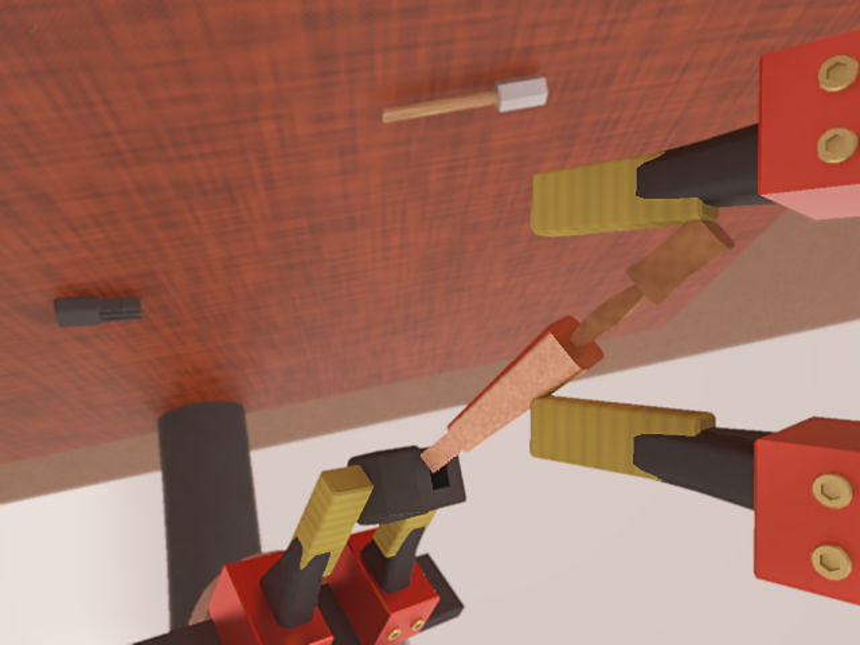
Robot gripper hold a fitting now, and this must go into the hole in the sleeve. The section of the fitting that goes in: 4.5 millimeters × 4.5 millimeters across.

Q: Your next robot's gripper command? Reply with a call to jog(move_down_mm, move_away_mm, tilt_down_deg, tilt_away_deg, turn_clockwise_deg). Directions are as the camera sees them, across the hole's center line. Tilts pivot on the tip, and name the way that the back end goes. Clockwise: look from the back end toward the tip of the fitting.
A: jog(3.4, 3.0, 21, -6, 17)

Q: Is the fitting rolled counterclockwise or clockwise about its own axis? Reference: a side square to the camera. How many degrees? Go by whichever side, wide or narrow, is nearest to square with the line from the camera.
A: clockwise, 3 degrees

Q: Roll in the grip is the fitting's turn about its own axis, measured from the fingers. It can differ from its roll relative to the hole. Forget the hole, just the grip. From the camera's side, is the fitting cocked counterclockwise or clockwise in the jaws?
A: counterclockwise

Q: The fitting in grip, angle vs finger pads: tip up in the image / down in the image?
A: down
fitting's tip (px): x=432, y=460
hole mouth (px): x=440, y=476
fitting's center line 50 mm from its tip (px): x=612, y=313
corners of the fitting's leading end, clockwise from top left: x=419, y=455, x=431, y=447, x=444, y=465, x=432, y=473
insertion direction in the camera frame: [-0.64, 0.28, 0.71]
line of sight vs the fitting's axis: 51 degrees
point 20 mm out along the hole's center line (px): x=509, y=463
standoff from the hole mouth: 1.7 mm
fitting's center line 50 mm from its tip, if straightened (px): x=643, y=417
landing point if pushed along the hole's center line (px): x=426, y=461
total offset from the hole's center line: 4.6 mm
